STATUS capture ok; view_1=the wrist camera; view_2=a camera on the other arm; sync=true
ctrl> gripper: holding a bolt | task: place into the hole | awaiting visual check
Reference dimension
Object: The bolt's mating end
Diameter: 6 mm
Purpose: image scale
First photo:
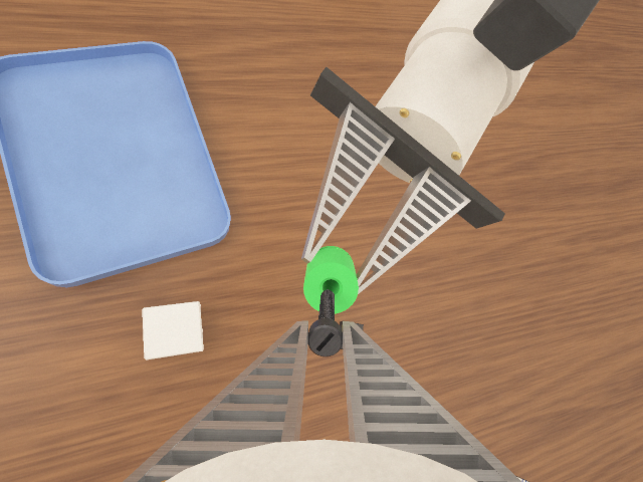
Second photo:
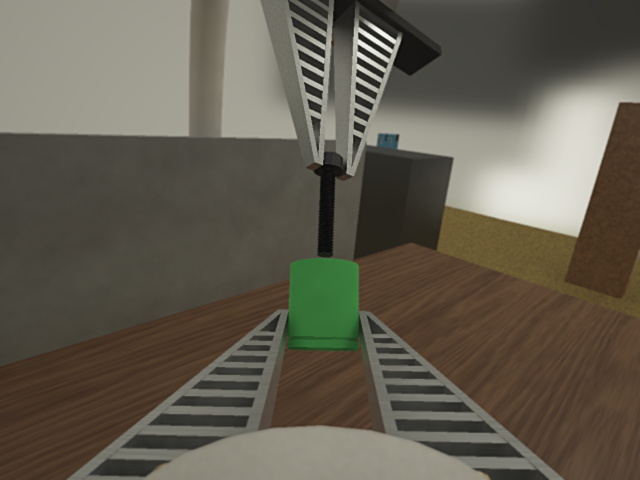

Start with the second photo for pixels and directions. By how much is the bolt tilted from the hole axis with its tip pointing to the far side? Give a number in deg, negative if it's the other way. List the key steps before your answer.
Tip at (325,255)
30 mm back along its center line: (327,179)
If it were straight, that would be at (326,179)
The difference has a component of 0.4 px to the far side
At about 1.12 px/mm, that's 0.4 / 1.12 = 0.4 mm
Its tail end leans asin(0.4 / 30) = 1° that way, so its tip points to the near side
Answer: -1
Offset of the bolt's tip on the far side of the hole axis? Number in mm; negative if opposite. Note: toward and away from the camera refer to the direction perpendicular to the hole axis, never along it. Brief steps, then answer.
The second photo: tip at (325,255), hole at (324,265)
The first photo: tip at (327,295), hole at (331,288)
Let g be the gap along the axis, d the offset away from the second photo's camera, and s the offset to the right in the second photo
s ≈ 0.2 mm
In the second photo it looks 3.7 mm out along the axis: 0.98 g - 0.21 d = 3.7
In the first photo it looks 3.0 mm out along the axis: 0.36 g + 0.72 d - 0.59 s = 3.0
Solving: g = 4.2 mm, d = 2.2 mm
Answer: 2.2
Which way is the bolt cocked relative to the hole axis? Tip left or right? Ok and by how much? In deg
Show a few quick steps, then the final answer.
Tip at (325,255)
30 mm back along its center line: (327,179)
If it were straight, that would be at (326,179)
The difference has a component of 1.5 px right
At about 2.62 px/mm, that's 1.5 / 2.62 = 0.6 mm
Its tail end leans asin(0.6 / 30) = 1° that way, so its tip points left
Answer: 1° left
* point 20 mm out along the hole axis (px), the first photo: (331,307)
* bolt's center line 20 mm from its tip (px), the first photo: (326,316)
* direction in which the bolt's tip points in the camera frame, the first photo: [0.04, -0.24, 0.97]
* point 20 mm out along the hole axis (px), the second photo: (325,212)
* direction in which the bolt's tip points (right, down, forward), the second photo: [-0.04, 0.96, -0.29]
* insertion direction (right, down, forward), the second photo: [-0.02, 0.96, -0.27]
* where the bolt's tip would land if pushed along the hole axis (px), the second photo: (324,267)
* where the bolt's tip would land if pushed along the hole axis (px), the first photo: (327,292)
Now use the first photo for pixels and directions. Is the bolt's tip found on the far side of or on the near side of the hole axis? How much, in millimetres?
1.6 mm to the far side
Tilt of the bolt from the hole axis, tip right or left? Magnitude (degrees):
1° right
